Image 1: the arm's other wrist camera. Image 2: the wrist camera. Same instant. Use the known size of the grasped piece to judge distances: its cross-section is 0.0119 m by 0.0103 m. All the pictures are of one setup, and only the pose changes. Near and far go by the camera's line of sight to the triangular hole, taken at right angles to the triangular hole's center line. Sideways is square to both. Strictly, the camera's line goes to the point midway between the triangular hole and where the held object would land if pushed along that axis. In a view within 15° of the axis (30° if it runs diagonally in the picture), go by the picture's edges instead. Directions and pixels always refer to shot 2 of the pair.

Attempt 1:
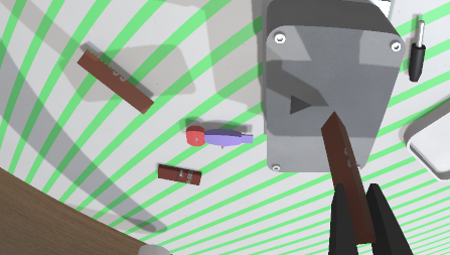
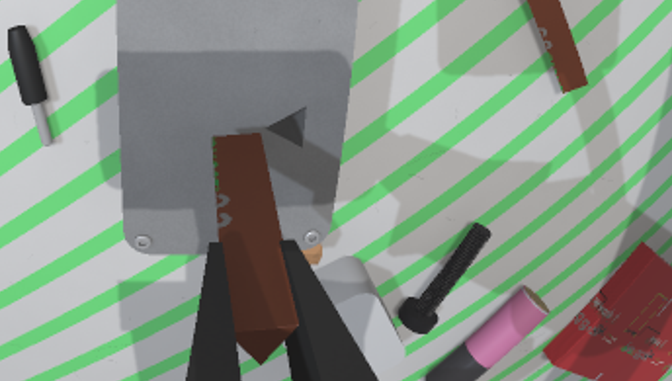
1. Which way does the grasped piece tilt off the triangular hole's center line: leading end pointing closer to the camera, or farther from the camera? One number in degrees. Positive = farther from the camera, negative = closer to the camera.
-3

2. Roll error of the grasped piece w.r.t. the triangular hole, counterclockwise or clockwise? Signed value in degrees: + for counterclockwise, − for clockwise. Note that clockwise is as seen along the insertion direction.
-25

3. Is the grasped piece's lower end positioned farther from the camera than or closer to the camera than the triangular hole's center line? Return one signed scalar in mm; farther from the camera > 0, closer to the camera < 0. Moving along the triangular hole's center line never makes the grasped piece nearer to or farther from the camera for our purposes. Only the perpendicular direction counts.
-6.0
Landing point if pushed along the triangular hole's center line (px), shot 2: (232, 126)
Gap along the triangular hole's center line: 10.7 mm

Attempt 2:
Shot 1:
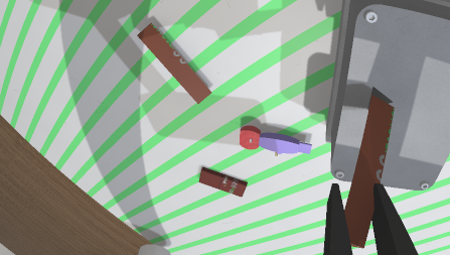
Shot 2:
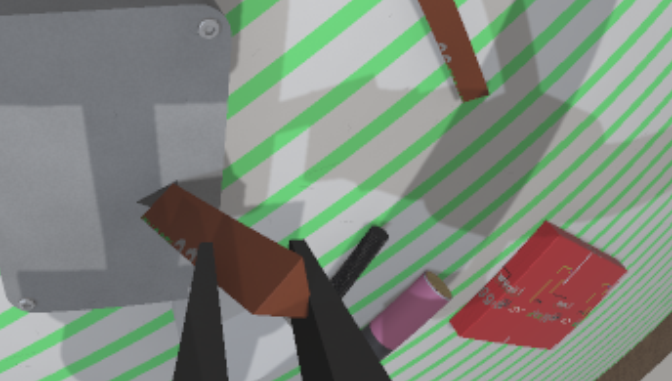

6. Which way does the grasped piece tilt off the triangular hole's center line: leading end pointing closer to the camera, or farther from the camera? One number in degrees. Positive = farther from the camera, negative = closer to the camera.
24

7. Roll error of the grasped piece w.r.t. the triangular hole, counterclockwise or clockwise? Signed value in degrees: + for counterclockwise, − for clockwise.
8

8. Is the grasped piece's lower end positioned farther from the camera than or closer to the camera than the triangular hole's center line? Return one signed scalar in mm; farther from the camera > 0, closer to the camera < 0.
0.0
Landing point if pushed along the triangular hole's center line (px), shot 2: (163, 199)
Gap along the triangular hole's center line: 3.6 mm

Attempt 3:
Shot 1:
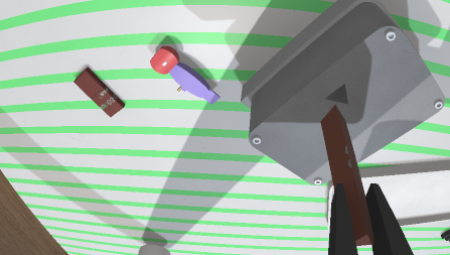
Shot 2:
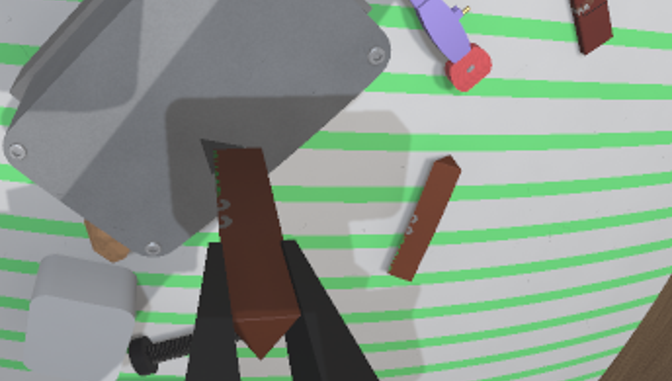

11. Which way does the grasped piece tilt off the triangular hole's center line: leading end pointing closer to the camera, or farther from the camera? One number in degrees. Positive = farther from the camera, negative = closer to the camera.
6

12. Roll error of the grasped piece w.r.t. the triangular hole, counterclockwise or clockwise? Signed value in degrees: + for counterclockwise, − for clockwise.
16

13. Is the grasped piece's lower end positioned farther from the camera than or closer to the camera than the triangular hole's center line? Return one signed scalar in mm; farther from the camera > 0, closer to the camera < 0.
-3.5
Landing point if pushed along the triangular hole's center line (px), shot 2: (233, 139)
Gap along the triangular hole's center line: 9.7 mm
